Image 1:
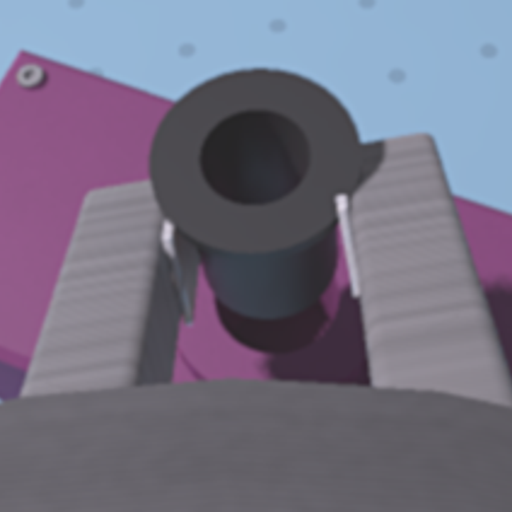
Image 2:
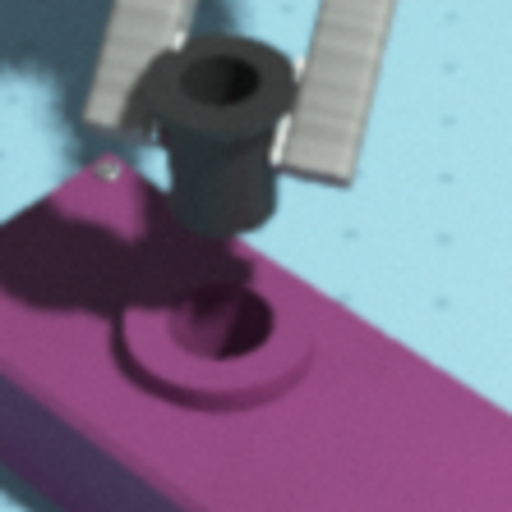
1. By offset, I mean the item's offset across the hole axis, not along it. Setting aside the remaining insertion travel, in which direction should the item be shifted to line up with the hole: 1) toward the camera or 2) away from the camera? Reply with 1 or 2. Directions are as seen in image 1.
2
